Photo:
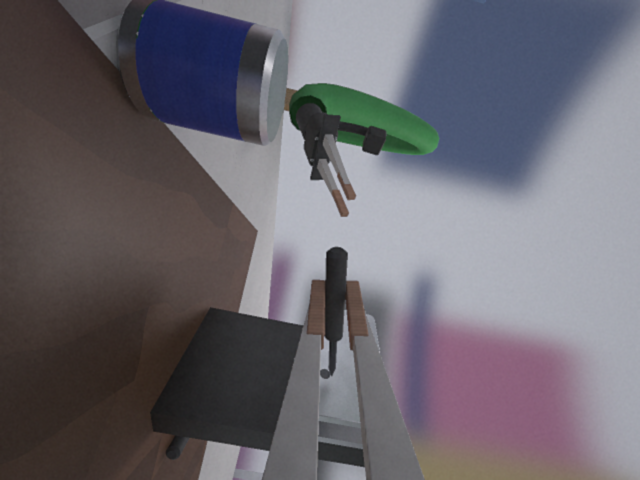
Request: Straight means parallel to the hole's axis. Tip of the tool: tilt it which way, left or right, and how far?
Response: 12° to the left

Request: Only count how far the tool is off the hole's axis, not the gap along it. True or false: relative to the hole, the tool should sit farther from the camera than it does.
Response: True

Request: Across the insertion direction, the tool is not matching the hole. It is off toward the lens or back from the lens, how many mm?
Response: Toward the lens, 2.8 mm.

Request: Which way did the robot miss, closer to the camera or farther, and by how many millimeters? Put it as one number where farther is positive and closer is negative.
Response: -2.8 mm

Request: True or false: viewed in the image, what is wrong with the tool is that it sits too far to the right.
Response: True
